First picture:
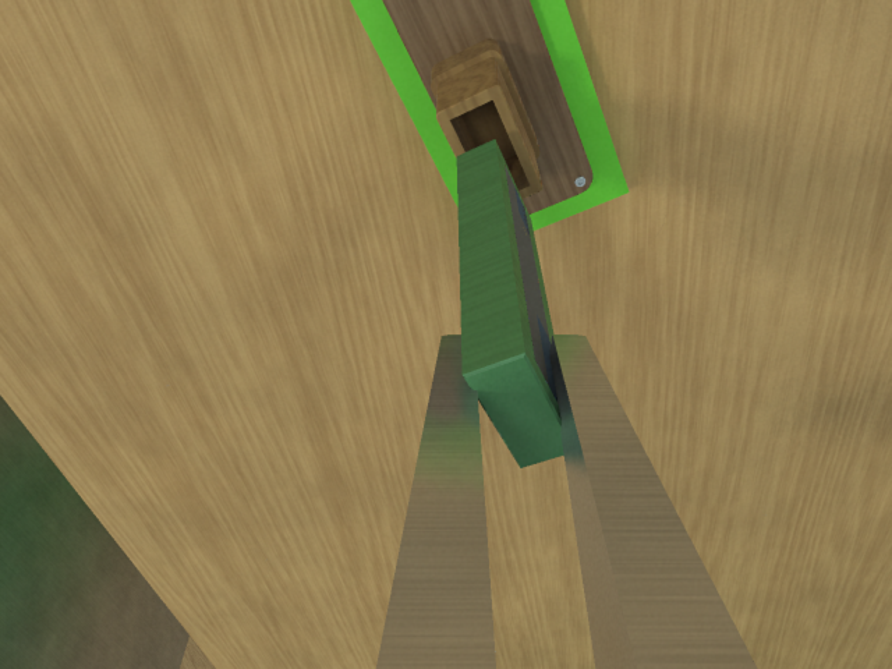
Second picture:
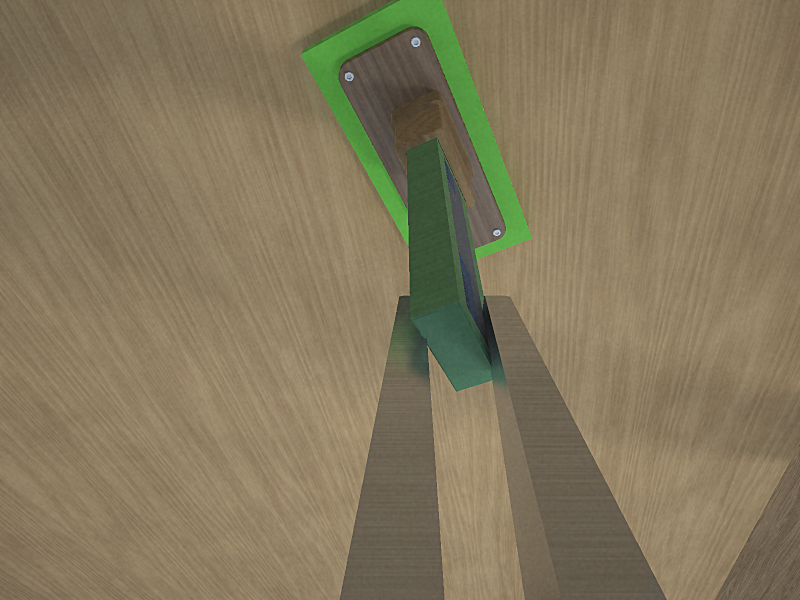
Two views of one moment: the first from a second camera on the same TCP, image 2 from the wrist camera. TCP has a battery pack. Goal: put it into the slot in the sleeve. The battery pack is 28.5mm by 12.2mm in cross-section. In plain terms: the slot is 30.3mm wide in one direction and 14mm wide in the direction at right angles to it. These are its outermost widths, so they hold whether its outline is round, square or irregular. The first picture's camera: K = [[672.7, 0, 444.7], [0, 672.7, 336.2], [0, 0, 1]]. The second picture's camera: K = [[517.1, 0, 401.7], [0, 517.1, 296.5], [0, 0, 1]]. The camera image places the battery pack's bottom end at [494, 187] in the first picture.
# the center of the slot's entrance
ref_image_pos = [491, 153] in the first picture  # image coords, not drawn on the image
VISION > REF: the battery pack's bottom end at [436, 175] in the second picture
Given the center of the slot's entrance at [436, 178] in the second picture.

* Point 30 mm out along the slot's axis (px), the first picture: [497, 199]
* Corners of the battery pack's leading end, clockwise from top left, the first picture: [458, 156], [494, 140], [528, 217], [495, 231]
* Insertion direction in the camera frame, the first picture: [0.00, -0.63, 0.78]
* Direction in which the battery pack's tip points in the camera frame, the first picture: [0.00, -0.63, 0.78]
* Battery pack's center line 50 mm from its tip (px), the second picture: [445, 247]
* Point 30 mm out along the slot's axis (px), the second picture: [440, 214]
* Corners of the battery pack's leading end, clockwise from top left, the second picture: [408, 151], [435, 138], [462, 198], [437, 209]
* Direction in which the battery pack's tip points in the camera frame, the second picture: [0.00, -0.63, 0.78]
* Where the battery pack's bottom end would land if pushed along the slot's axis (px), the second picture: [435, 164]
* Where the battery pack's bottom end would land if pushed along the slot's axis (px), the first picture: [492, 172]

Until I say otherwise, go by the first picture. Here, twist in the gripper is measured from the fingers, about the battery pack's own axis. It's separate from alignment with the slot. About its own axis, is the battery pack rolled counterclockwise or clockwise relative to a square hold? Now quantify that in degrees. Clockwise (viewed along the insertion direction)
Counterclockwise, 26°

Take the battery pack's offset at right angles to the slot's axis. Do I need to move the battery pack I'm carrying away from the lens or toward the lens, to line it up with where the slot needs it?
I need to move it toward the lens.

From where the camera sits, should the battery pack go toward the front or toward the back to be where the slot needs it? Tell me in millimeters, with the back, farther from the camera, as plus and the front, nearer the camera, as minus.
-6.2 mm
